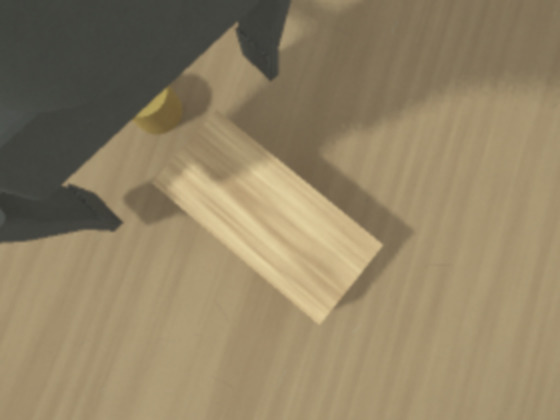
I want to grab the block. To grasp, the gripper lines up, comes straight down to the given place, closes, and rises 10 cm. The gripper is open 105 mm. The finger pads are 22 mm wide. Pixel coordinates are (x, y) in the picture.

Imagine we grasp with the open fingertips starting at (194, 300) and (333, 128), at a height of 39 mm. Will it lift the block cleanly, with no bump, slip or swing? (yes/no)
yes
